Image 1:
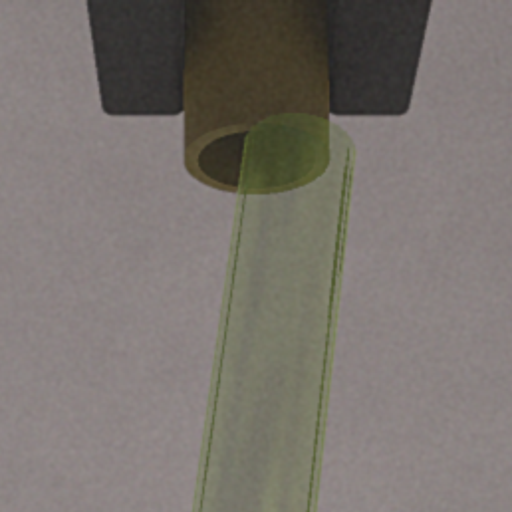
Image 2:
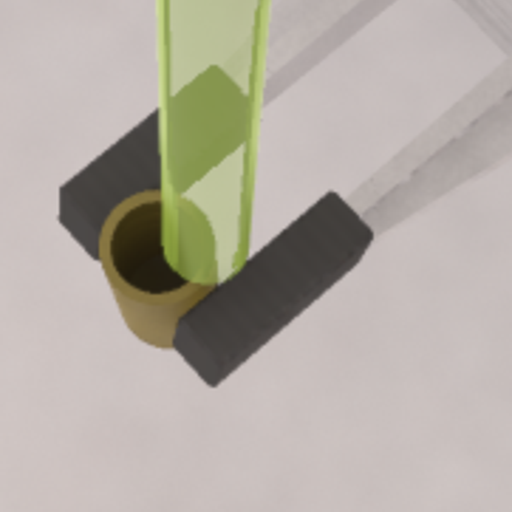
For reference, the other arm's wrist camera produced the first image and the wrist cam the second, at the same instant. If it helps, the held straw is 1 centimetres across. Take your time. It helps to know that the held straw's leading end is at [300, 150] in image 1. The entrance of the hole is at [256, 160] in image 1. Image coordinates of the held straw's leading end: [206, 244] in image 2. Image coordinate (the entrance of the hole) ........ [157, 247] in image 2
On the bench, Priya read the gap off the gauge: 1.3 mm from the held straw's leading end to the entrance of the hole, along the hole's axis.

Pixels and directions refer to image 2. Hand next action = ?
Tilt the held straw's tail end 11° toward the bottom of the picture, pivoting on its tip. Shift the held straw 0.0057 m left. Then push it straight in.
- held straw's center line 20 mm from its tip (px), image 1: [274, 349]
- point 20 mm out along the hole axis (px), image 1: [257, 368]
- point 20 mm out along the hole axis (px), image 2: [147, 207]
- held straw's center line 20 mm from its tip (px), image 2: [208, 167]
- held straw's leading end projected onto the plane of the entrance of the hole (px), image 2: [206, 246]
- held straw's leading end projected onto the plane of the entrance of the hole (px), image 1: [299, 137]

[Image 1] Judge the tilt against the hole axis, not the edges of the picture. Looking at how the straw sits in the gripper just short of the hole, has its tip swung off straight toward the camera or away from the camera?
Its tip has swung 9° away from the camera.

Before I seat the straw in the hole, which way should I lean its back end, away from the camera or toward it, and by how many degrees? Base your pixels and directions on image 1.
Away from the camera, by 9 degrees.
